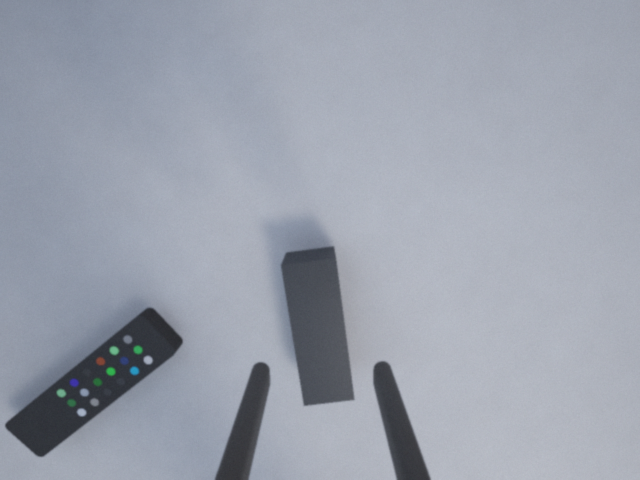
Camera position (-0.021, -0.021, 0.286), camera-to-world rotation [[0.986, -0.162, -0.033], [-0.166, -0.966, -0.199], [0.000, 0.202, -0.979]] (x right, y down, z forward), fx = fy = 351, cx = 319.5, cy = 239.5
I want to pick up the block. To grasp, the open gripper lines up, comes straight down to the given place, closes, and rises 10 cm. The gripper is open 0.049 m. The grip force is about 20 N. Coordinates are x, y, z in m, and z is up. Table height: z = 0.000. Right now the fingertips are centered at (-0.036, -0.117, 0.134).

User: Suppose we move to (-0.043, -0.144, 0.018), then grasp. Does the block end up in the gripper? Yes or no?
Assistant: Yes

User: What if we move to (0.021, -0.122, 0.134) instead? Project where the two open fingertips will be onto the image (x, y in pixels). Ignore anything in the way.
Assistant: (389, 367) and (491, 366)

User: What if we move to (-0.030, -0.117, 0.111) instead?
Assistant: (287, 349) and (377, 348)

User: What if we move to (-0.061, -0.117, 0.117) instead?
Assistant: (229, 363) and (321, 362)

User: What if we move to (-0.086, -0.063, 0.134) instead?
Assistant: (138, 286) and (246, 285)

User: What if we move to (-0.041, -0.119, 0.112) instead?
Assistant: (268, 356) and (358, 355)

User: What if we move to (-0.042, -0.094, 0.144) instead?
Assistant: (244, 344) and (355, 343)

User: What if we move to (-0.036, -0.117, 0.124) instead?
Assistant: (273, 363) and (369, 362)

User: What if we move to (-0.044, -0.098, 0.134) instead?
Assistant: (245, 342) and (349, 341)
